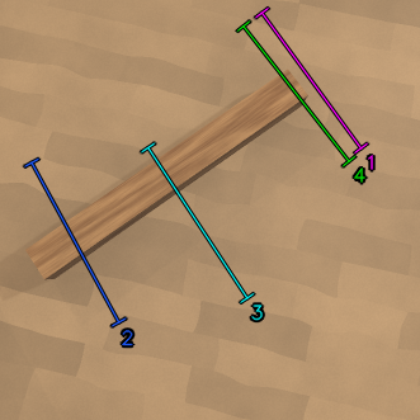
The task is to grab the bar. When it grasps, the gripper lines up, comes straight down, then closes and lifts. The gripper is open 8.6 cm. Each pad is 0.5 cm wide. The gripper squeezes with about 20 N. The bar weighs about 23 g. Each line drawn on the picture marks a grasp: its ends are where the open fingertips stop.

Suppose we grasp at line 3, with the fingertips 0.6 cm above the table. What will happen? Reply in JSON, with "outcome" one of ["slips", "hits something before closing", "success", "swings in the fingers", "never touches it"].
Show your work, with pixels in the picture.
Open fingertips: (148, 147) and (247, 298)
Way in: clear.
The fingers overlap it by 1.0 cm from their tips.
Width at the pads: 1.6 cm
Once gripped, the pads press on it head-on.
Weight: about 23 g
Center of mass: (171, 173), 0.3 cm horizontally from the middle of where it's gripped
The pads can hold that.
Answer: {"outcome": "success"}
